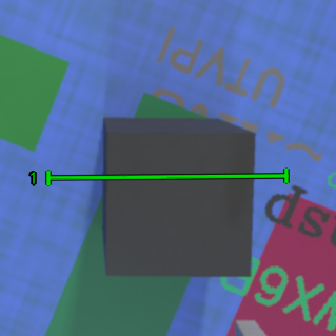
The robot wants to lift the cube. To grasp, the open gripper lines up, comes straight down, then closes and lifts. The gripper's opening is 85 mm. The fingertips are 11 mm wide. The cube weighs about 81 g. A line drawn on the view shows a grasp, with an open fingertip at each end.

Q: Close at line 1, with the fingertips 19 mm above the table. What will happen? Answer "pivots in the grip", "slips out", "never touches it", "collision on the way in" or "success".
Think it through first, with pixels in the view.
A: Open fingertips: [48, 178] and [286, 175]
Way in: clear.
The fingers overlap it by 26 mm from their tips.
Width at the pads: 44 mm
Once gripped, the pads press on it head-on.
Weight: about 81 g
Center of mass: [168, 187], 3 mm horizontally from the middle of where it's gripped
The pads can hold that.
Answer: success
